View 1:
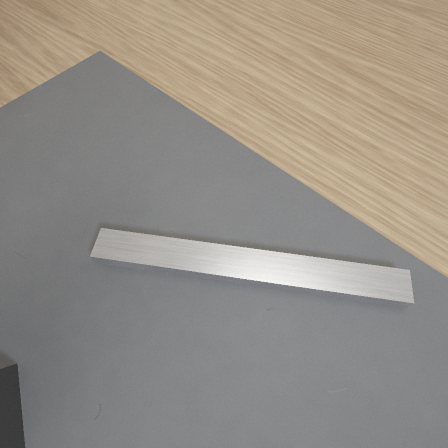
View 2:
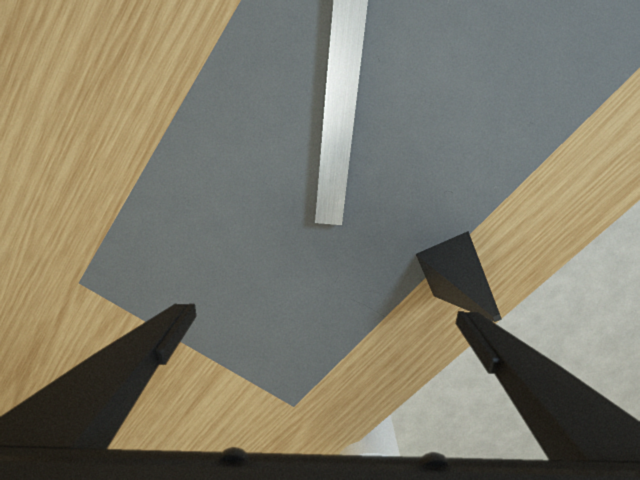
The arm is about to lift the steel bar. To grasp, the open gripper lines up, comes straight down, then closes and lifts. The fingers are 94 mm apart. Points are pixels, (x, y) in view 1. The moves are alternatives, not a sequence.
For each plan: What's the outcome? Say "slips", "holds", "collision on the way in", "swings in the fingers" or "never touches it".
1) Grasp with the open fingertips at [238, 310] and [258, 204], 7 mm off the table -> holds
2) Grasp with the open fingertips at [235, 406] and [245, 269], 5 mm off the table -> collision on the way in
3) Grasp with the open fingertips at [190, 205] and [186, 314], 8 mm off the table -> swings in the fingers
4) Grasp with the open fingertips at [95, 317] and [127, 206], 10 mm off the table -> swings in the fingers
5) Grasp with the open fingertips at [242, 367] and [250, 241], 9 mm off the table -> holds
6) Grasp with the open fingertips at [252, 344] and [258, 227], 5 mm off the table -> holds
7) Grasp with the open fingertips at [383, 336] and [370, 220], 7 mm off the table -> swings in the fingers
